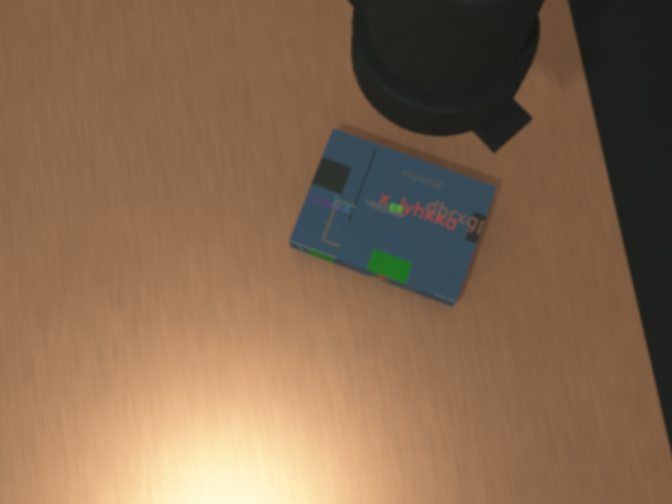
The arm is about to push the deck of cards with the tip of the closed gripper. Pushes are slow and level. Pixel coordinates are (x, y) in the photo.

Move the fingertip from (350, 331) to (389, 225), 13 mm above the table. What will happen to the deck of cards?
It slides along with almost no turn.
